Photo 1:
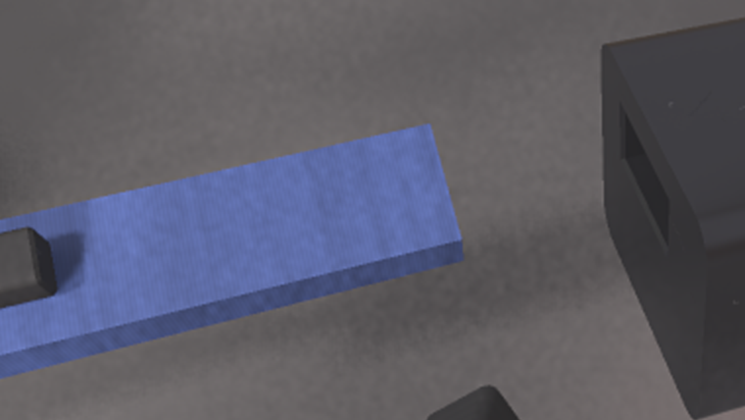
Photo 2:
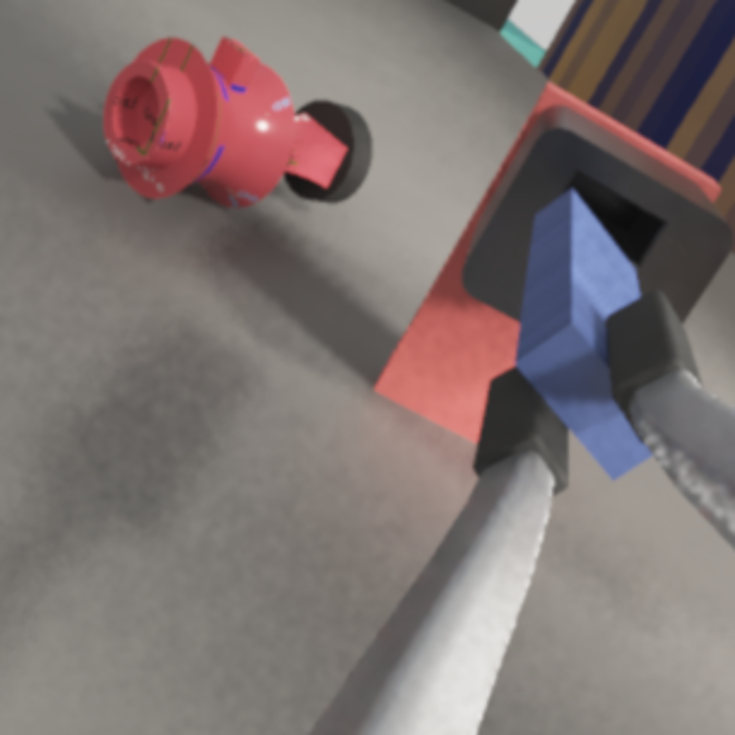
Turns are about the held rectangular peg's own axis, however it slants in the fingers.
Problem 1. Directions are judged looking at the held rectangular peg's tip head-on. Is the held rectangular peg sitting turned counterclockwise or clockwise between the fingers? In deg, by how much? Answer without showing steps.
6.4° clockwise
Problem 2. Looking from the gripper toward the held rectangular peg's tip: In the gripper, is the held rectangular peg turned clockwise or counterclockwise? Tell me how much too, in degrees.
6.4° counterclockwise
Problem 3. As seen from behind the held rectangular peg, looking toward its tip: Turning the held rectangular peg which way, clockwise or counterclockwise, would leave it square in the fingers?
Clockwise
